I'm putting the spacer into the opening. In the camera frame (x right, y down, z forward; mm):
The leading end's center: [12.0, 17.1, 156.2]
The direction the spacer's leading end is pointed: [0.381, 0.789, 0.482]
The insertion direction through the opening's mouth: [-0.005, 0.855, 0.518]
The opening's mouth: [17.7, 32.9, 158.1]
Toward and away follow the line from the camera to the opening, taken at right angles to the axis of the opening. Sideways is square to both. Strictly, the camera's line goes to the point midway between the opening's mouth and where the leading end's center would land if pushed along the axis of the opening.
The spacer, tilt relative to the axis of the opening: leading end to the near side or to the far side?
far side

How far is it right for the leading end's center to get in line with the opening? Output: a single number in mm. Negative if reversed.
6.6

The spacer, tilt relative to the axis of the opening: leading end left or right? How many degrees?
22° right

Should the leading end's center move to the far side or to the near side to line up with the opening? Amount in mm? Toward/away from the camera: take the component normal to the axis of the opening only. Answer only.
5.8 mm to the near side
